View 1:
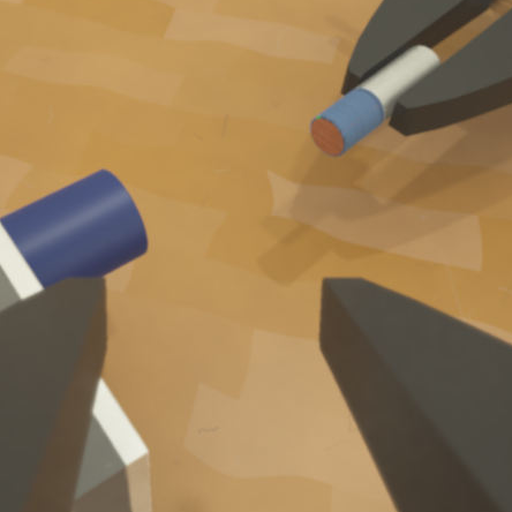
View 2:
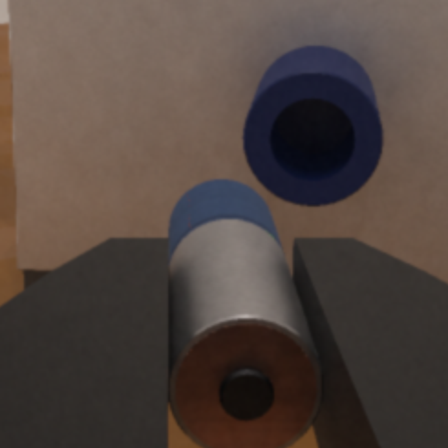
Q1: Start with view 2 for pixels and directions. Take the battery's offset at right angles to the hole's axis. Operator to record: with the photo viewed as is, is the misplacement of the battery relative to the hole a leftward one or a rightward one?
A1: Leftward

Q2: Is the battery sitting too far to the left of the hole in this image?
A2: Yes

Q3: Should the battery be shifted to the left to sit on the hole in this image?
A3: No

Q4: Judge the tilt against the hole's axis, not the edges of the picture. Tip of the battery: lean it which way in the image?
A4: Right

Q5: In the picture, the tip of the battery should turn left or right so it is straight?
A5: right

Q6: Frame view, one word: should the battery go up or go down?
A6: down

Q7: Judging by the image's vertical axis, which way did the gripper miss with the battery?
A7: Up
